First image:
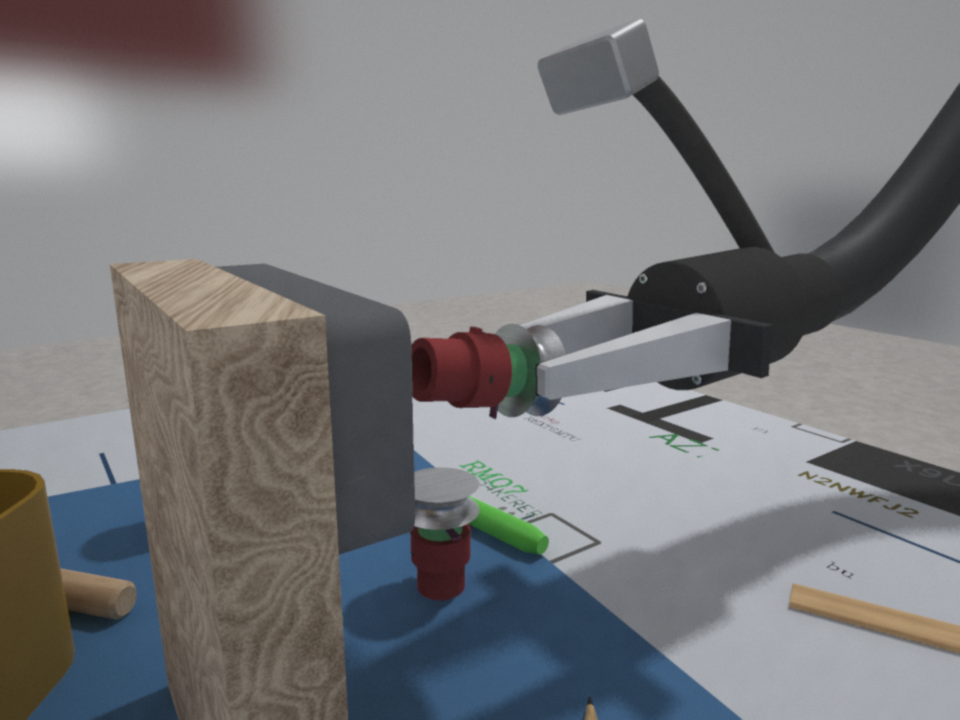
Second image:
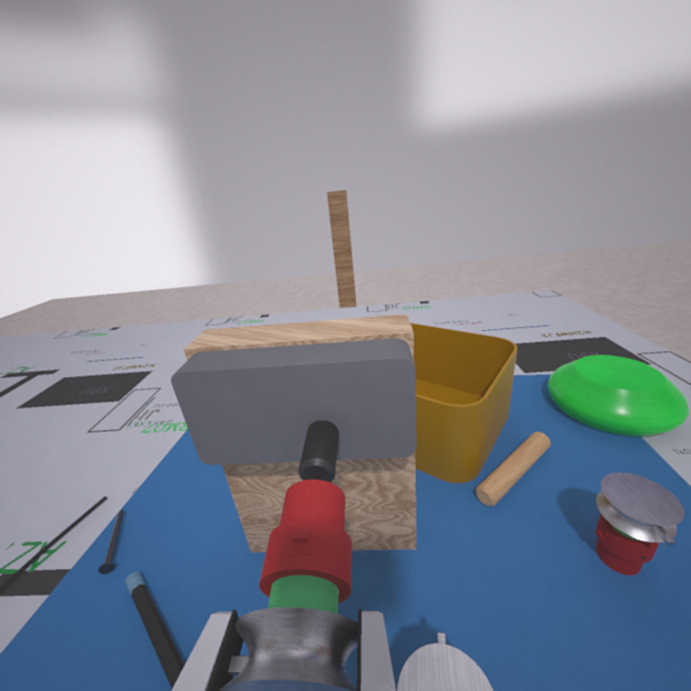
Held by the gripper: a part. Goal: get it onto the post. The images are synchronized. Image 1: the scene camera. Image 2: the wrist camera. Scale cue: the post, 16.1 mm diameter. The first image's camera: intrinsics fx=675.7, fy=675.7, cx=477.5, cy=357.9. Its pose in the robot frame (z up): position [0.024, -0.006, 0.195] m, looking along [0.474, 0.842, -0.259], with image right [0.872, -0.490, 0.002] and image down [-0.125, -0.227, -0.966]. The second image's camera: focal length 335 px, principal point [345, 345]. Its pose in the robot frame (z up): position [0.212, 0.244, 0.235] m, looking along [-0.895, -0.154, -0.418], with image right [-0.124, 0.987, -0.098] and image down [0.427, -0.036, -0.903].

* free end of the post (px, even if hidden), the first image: [393, 378]
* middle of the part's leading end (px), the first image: [420, 369]
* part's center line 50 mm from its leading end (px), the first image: [526, 370]
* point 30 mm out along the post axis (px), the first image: [464, 366]
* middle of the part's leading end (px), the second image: [315, 497]
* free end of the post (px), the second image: [316, 476]
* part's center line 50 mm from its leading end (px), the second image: [296, 671]
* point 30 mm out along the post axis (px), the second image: [305, 543]
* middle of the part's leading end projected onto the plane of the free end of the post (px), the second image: [319, 474]
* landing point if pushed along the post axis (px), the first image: [391, 374]

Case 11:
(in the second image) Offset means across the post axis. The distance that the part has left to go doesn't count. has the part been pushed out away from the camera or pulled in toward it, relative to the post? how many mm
pulled in toward the camera, 1.5 mm

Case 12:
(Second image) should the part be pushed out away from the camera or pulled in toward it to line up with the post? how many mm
pushed out away from the camera, 1.5 mm

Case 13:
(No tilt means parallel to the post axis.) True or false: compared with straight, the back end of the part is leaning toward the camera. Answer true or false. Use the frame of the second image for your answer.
false

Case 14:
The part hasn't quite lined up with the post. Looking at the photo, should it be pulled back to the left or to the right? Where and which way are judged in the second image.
It should be pulled back to the left.

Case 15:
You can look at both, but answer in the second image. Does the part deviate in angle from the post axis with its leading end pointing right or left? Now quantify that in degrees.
left, 2 degrees
